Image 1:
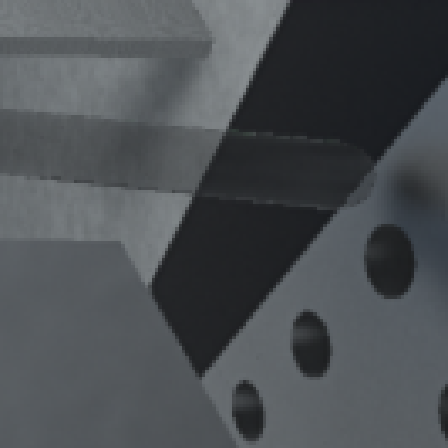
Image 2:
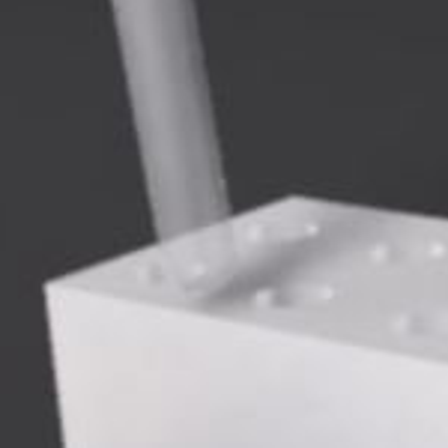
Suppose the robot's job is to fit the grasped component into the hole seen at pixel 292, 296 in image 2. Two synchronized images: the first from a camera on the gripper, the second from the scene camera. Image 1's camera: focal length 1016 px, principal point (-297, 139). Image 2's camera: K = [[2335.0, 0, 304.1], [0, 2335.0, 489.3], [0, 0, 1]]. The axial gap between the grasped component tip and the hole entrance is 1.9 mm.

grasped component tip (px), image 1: (369, 179)
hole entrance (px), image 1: (388, 261)
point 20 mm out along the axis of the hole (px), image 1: (220, 258)
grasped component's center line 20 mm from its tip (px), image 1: (197, 161)
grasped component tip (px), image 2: (206, 291)
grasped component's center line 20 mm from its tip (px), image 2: (174, 119)
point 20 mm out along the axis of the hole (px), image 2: (277, 119)
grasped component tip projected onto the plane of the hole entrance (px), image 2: (207, 307)
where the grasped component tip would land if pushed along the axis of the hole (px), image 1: (385, 179)

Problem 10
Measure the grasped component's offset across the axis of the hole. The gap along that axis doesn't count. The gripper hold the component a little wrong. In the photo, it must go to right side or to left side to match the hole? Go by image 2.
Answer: Right side

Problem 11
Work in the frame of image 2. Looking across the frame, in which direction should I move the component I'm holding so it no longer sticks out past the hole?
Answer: To the right.

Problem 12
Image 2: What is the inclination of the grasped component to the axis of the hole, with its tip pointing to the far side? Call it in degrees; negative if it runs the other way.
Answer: 5

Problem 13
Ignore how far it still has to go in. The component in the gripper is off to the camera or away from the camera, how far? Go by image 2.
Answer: To the camera, 1.7 mm.

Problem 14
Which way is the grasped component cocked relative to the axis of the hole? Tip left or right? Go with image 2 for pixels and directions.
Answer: right

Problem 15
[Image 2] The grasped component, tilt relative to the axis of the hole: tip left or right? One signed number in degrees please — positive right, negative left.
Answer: 5
